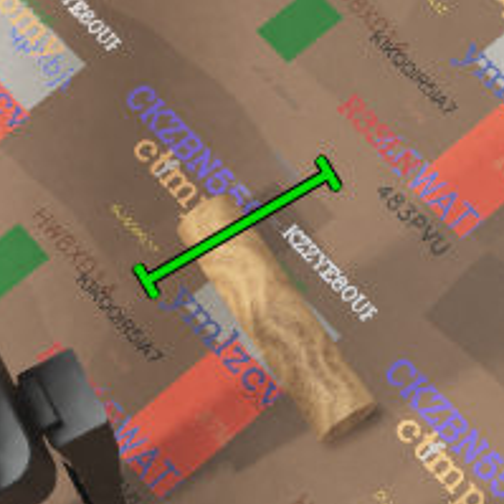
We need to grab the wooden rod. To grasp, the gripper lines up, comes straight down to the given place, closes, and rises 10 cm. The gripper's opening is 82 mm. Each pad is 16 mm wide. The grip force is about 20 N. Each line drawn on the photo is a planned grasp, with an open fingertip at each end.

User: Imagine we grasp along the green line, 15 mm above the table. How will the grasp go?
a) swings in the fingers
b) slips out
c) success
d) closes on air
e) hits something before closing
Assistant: c
